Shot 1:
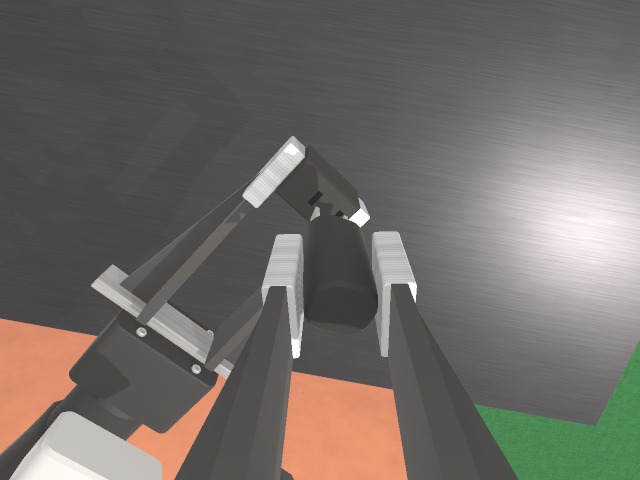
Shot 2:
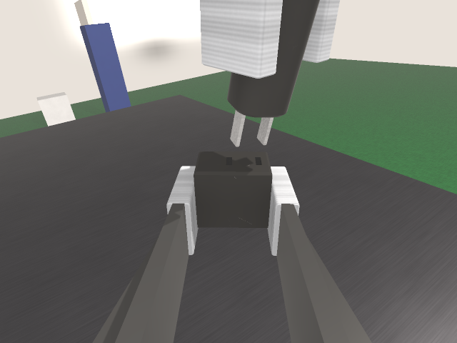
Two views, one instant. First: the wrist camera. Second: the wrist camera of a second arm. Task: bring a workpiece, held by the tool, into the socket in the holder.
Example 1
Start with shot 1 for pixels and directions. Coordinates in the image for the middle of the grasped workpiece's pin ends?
(328, 217)
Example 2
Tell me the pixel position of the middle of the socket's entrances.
(325, 208)
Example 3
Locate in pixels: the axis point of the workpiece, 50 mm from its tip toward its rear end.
(340, 296)
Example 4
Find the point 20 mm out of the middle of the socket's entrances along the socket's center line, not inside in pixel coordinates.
(325, 225)
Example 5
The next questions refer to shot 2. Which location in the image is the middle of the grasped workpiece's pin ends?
(248, 142)
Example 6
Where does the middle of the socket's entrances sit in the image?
(243, 161)
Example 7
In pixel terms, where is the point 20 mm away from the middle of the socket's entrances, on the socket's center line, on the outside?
(244, 116)
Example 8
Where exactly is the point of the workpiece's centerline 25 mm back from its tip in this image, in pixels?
(261, 84)
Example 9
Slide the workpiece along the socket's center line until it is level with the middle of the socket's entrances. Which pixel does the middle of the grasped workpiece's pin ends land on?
(247, 160)
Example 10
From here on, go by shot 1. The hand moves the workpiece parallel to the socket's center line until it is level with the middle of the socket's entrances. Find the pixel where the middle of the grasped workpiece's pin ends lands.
(328, 210)
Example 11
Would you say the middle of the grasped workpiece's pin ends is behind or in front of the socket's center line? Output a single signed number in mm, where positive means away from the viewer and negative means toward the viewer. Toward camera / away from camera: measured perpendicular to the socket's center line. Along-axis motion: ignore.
1.0
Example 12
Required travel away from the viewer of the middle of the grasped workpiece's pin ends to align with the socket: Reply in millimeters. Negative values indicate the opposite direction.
-1.0
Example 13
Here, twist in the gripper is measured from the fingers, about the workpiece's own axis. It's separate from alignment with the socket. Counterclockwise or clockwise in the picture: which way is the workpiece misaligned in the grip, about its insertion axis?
clockwise
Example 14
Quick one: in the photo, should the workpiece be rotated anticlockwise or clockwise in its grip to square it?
It should be rotated anticlockwise in its grip.
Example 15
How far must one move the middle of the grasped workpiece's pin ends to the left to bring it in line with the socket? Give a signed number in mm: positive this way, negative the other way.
1.4
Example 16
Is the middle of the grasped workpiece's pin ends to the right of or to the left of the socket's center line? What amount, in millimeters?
right, 1.4 mm
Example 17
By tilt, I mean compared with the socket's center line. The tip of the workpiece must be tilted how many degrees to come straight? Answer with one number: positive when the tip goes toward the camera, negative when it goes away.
-10°
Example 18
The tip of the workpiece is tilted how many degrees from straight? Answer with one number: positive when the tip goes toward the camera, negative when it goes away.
+10°
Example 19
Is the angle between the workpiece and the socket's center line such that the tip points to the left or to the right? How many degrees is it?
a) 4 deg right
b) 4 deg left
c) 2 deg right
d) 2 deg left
b
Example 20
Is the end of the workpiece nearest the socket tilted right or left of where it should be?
left
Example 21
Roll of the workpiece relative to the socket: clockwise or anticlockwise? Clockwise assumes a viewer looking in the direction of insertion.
anticlockwise
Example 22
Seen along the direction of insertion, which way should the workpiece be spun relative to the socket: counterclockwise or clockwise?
It should be spun clockwise.
